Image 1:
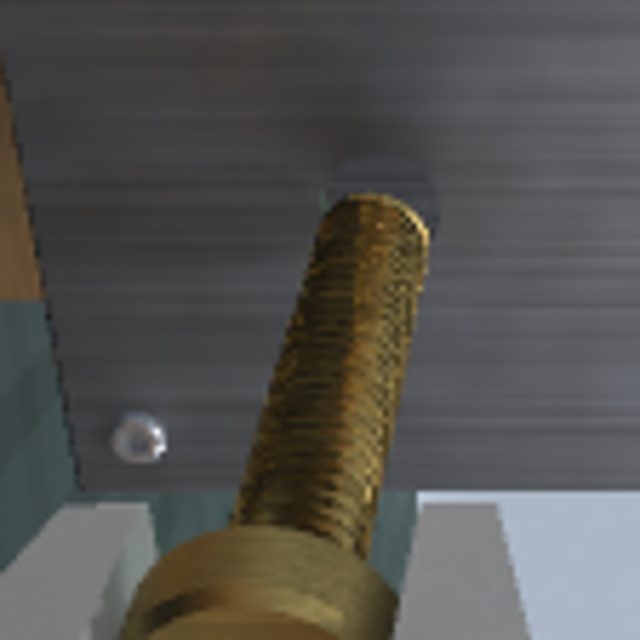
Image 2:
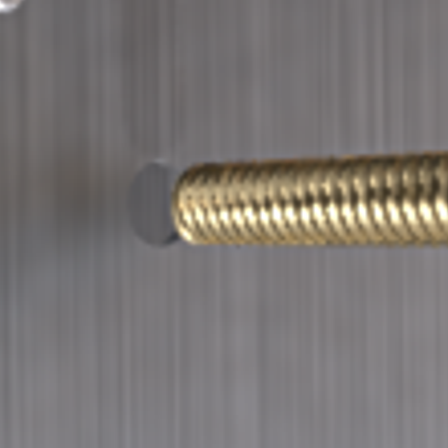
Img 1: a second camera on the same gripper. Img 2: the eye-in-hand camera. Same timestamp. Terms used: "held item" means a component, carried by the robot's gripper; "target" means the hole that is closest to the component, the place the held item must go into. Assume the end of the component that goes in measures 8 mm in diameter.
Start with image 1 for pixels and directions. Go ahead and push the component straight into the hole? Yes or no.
Yes. It's lined up and straight, so push it straight in.
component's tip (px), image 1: [373, 240]
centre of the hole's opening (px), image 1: [381, 207]
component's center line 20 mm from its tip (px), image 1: [337, 384]
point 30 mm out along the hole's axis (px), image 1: [330, 421]
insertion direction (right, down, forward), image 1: [-0.02, -0.57, 0.82]
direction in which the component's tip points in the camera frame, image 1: [-0.01, -0.57, 0.82]
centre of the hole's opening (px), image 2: [159, 204]
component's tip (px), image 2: [199, 203]
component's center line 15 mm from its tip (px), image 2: [322, 201]
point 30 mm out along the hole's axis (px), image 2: [413, 201]
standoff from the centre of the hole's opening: 5.4 mm
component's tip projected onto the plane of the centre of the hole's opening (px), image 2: [159, 204]
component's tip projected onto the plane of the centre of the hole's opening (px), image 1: [381, 207]
